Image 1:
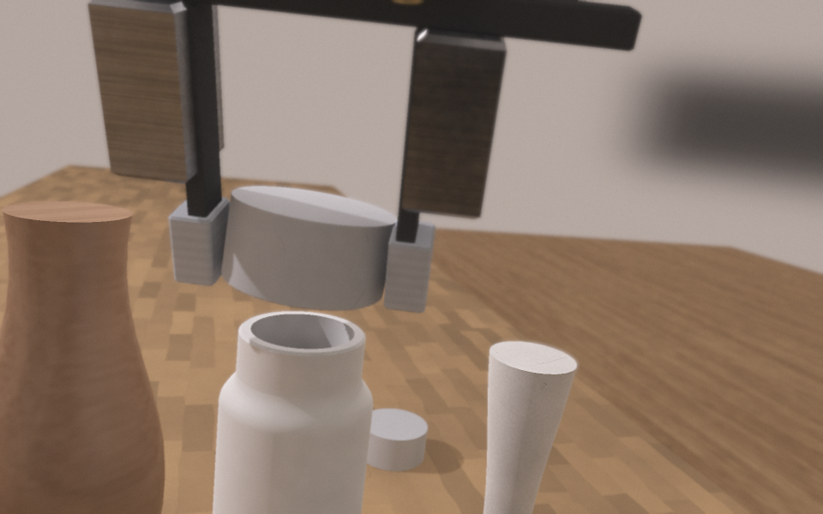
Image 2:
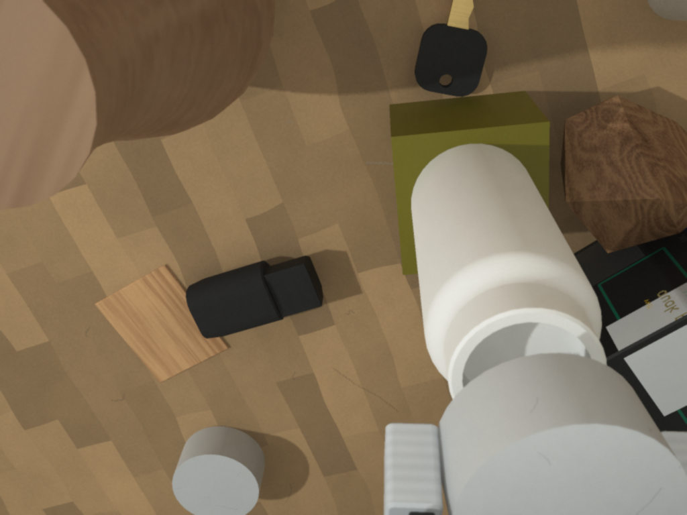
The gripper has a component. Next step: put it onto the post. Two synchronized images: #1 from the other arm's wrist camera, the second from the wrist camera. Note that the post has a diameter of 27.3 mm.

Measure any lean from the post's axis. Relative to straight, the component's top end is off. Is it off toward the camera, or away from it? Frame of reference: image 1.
toward

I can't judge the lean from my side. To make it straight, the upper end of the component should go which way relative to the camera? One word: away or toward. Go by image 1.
away

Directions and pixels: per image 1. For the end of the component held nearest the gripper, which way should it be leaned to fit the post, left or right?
left

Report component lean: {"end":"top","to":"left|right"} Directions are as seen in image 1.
{"end":"top","to":"right"}

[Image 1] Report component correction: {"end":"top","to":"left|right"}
{"end":"top","to":"left"}

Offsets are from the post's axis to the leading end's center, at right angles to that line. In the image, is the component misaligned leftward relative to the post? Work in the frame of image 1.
Yes

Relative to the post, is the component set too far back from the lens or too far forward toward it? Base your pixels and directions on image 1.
Too far forward toward the lens, 3.4 mm.
